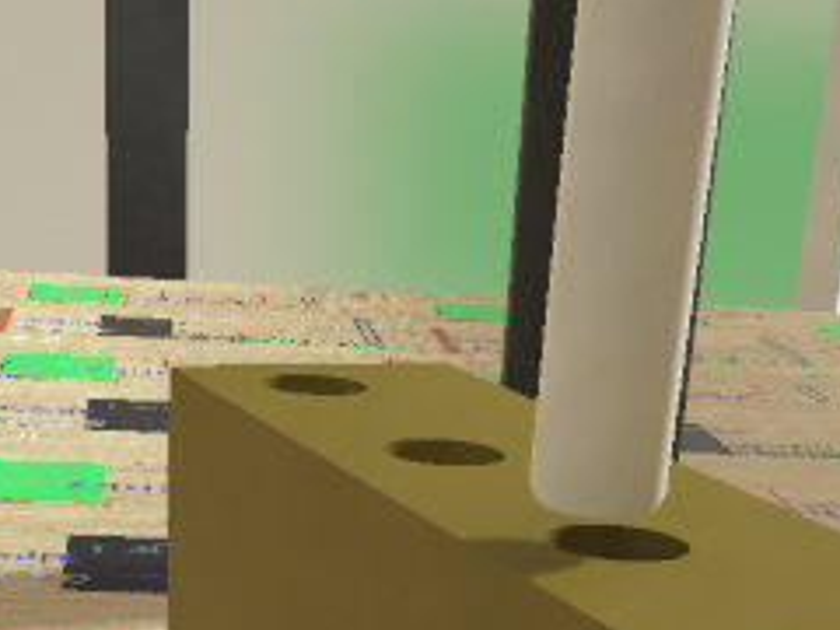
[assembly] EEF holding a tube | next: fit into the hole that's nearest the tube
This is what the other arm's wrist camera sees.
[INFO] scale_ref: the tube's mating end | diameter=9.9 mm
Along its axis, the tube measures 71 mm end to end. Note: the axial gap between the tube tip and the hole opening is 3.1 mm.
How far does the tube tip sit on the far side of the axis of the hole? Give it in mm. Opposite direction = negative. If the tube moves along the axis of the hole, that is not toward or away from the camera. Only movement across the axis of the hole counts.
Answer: 0
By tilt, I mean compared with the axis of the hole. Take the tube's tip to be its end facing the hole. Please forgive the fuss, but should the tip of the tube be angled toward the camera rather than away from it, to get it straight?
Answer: Yes
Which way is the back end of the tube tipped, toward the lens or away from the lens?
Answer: Toward the lens
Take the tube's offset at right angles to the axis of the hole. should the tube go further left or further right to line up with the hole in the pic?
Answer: further right
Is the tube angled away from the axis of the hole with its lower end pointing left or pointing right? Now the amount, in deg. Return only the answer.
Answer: Left, 1 degree
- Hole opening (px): (617, 542)
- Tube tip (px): (595, 499)
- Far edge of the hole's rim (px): (619, 525)
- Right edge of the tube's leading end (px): (656, 505)
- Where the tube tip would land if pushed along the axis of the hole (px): (591, 541)
